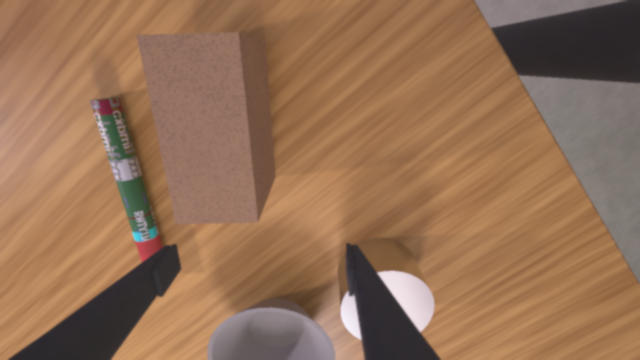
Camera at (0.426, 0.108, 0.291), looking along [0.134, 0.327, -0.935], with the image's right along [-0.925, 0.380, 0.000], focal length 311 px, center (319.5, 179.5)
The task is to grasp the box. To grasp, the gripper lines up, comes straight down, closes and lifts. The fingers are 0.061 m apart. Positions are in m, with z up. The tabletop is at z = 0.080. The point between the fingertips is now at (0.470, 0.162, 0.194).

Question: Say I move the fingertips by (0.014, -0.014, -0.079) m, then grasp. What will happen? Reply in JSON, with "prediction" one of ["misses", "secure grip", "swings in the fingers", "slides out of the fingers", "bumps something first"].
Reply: {"prediction": "bumps something first"}
